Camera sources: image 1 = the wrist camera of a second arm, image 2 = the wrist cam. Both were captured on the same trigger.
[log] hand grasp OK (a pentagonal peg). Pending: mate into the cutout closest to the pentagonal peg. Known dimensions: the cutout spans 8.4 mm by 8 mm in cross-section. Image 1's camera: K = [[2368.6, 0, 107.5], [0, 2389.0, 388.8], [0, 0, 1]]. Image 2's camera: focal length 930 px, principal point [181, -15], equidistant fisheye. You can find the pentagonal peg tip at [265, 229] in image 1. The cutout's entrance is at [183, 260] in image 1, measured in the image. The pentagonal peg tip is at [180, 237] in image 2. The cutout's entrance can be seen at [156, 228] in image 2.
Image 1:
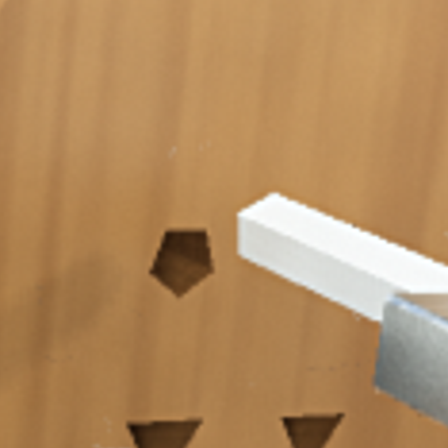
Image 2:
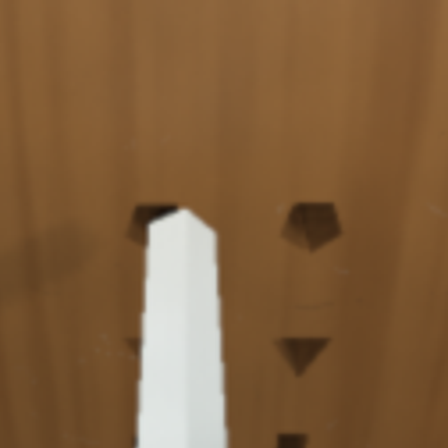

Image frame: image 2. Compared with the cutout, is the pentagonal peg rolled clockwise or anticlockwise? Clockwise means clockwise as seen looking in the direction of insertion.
Anticlockwise

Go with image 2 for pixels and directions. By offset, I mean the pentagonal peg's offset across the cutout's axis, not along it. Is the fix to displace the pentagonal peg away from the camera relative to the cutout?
Yes
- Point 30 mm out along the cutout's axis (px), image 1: [325, 331]
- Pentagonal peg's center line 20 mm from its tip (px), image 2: [180, 348]
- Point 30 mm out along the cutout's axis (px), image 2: [150, 383]
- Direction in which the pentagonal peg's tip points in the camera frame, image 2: [0.00, -0.32, 0.95]
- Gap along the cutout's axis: 11.5 mm
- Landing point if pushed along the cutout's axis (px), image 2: [180, 187]
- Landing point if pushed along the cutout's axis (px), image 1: [212, 205]

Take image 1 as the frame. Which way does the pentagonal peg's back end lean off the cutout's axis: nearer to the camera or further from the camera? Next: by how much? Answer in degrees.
0 degrees
